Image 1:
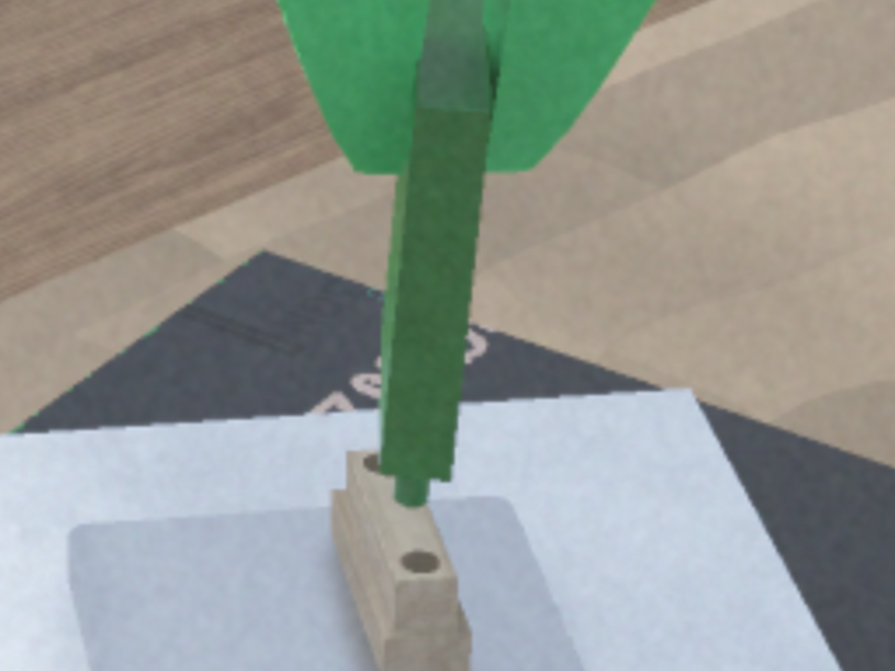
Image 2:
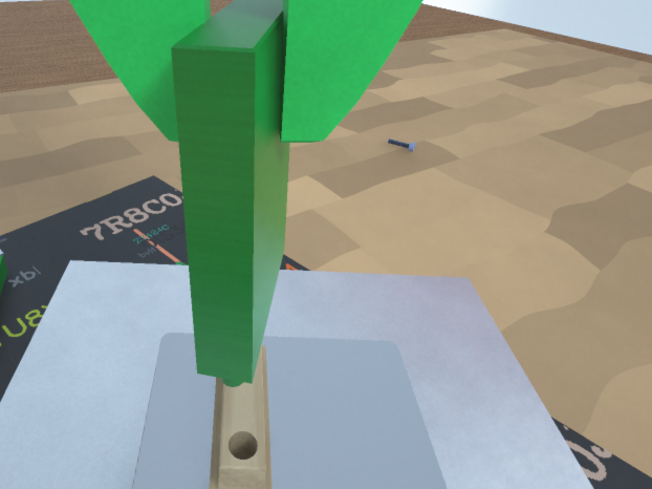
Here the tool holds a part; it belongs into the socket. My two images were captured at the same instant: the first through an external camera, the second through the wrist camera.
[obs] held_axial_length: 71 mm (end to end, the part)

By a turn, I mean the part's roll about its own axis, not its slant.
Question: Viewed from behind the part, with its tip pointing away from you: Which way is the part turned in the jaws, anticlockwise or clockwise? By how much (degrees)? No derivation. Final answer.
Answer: 12 degrees clockwise
